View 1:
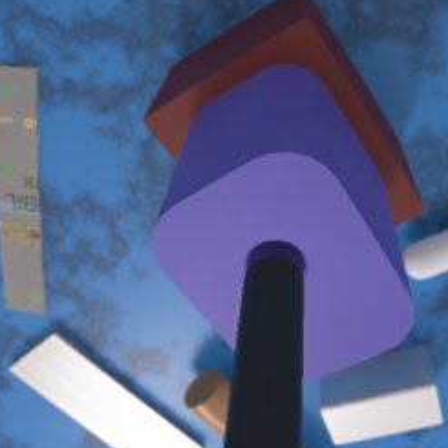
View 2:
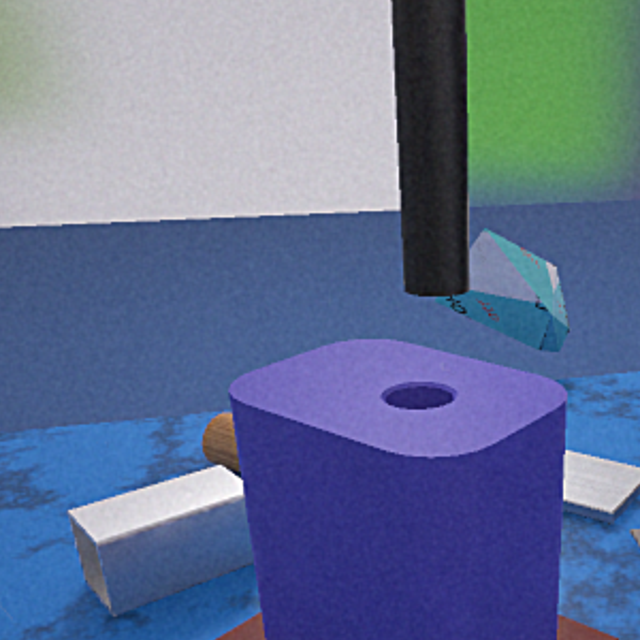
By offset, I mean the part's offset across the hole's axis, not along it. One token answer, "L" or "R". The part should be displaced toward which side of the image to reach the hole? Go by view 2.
L
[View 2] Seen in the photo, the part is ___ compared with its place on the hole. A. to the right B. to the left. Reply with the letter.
A
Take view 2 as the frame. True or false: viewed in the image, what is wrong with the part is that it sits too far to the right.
True
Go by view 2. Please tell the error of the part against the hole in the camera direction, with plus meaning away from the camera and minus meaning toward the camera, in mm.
-12.7 mm
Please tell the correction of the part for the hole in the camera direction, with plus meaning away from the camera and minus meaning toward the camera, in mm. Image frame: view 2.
+12.7 mm
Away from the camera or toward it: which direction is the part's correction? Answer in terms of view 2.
Away from the camera.
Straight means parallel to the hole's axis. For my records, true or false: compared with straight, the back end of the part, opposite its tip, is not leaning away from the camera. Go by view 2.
False
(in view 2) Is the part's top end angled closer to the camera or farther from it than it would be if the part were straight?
It's angled farther from the camera.
